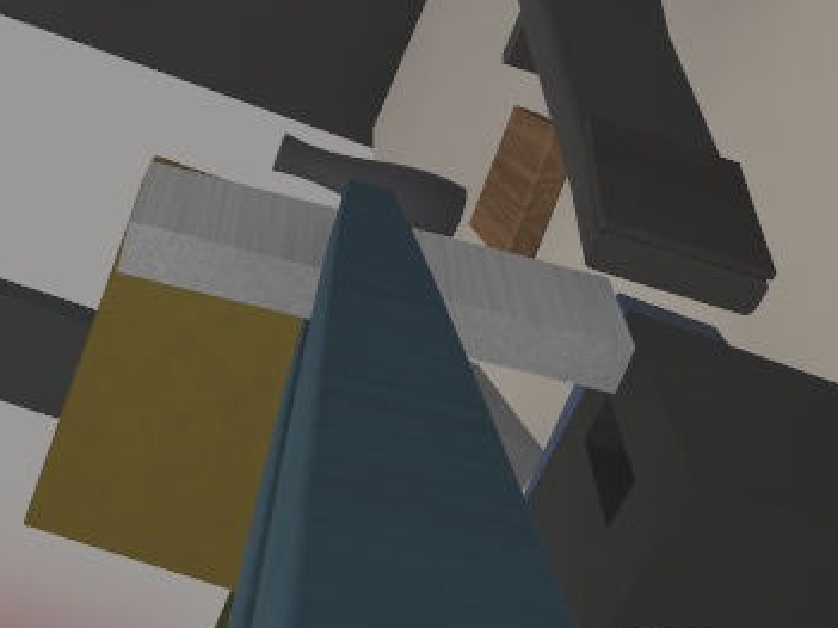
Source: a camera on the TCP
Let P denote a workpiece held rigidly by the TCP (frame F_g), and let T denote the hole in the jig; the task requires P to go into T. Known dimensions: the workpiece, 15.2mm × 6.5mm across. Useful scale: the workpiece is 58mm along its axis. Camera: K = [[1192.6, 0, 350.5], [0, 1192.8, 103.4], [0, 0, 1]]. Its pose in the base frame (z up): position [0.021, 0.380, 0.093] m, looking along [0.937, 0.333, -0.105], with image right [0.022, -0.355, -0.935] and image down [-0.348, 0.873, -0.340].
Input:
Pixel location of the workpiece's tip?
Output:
[611, 333]
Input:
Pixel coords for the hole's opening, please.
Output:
[608, 458]
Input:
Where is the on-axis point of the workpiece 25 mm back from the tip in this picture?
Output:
[410, 283]
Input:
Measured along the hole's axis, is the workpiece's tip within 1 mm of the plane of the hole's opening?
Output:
Yes
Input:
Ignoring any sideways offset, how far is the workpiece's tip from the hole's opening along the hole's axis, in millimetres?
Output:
0.7 mm
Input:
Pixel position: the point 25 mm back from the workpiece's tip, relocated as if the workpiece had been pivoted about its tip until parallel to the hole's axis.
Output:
[416, 265]
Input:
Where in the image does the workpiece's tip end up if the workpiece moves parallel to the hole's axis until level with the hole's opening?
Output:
[616, 335]
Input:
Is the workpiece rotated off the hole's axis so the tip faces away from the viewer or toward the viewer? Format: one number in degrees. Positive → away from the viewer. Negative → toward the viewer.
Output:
-0.8
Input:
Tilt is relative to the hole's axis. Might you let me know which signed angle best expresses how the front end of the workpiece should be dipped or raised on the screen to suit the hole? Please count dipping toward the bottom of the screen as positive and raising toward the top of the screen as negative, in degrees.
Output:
+5.0°
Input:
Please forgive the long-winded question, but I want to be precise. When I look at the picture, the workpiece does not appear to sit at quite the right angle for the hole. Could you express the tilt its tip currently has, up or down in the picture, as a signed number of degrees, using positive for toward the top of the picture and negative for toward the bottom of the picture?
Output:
+5.0°
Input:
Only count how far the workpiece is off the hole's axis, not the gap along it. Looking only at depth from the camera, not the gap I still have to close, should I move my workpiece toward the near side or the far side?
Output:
Toward the near side.
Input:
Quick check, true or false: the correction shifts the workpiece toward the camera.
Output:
True
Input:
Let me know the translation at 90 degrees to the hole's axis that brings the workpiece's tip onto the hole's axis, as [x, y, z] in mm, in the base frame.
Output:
[-13.5, 8.1, 0.0]
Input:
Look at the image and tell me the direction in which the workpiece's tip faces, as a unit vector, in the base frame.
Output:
[0.03, -0.08, -1.00]
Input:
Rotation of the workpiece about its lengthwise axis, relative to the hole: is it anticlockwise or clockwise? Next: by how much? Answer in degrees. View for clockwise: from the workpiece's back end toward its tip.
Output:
1.2° clockwise
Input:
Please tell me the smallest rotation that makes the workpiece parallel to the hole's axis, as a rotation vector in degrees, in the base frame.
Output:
[5, 2, 0]
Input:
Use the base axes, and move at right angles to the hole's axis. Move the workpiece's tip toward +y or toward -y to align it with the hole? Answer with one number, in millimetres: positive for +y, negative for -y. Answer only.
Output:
+8.1
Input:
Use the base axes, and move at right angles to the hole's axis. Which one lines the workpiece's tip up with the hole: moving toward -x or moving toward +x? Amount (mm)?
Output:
13.5 mm -x
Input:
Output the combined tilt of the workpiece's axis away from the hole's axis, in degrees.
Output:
5.1
